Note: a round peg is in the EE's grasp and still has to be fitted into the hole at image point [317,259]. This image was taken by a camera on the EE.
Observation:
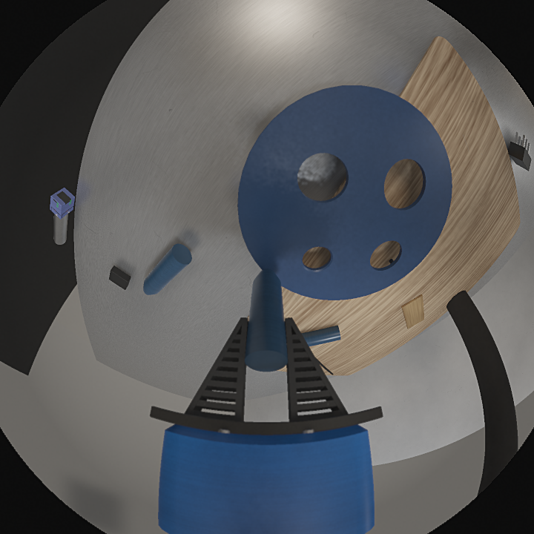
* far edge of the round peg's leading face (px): (268, 282)
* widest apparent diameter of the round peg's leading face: 17 px
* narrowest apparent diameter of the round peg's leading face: 14 px
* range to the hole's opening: 15.5 cm
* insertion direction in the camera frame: [0.00, -0.65, 0.76]
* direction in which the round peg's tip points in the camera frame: [0.01, -0.51, 0.86]
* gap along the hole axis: 3 mm
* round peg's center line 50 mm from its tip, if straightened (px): (267, 329)
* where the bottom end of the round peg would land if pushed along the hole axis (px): (267, 273)
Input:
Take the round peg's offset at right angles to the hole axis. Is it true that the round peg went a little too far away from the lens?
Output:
Yes
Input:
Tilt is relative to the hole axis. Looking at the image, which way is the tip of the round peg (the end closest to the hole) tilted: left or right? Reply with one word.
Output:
left
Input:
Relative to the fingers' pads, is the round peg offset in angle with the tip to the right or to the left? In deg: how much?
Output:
right, 0.3 degrees
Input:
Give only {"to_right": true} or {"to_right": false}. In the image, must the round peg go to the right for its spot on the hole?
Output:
{"to_right": true}
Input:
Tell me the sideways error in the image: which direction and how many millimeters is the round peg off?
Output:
Left, 42 mm
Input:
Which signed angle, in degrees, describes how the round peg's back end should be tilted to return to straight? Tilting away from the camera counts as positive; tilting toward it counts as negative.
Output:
+9.8°
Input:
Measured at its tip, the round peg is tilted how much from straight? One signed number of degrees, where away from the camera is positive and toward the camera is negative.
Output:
+9.8°
